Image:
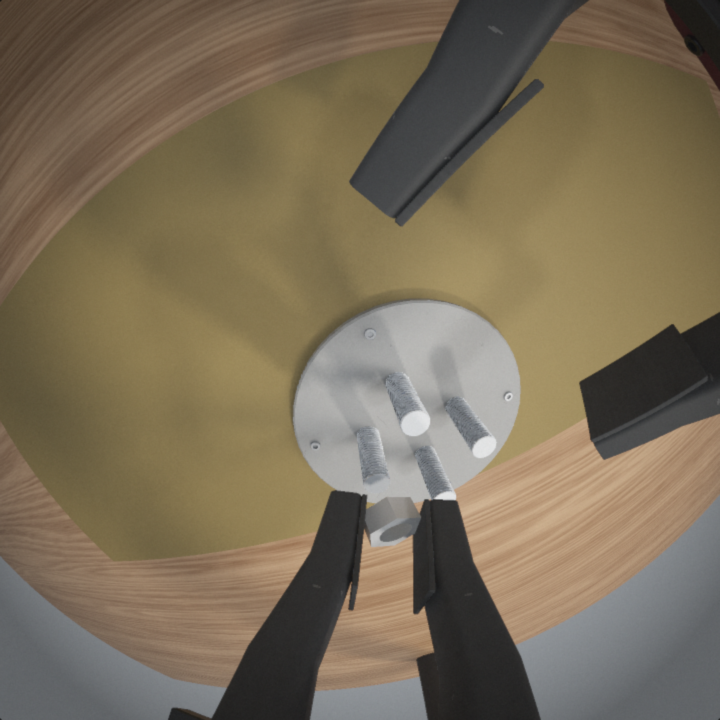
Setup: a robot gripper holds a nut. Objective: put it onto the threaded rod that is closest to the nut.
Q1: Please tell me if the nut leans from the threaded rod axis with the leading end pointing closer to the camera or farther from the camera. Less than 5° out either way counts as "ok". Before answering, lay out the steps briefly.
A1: If it were straight, the nut would be seen about 49° from end-on
It's seen about 61° from end-on
Its rear end leans 61 - 49 = 12° farther from the camera, so its leading end points closer to the camera
Answer: Closer

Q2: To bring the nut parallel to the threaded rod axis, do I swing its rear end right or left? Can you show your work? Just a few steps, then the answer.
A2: Leading end at (386, 511)
10 mm back along its center line: (397, 536)
If it were straight, that would be at (390, 535)
The difference has a component of 6.4 px right
At about 3.36 px/mm, that's 6.4 / 3.36 = 1.9 mm
Its rear end leans asin(1.9 / 10) = 11° that way, so its leading end points left
Answer: Left

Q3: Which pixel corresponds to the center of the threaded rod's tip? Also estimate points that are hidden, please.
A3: (377, 484)

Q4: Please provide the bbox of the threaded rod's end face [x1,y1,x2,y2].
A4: [363, 474, 390, 493]

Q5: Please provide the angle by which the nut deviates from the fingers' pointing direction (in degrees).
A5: 23°

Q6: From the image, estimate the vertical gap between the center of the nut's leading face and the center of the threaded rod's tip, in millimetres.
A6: 13.5 mm

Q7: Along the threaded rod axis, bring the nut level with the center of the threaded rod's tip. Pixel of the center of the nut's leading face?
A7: (380, 483)
